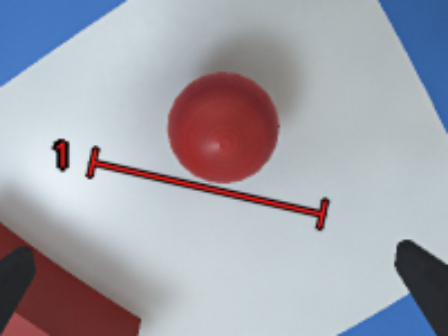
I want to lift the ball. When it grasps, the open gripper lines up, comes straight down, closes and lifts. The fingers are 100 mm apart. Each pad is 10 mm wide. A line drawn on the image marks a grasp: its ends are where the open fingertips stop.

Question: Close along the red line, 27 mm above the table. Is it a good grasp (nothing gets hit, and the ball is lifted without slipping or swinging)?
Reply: No
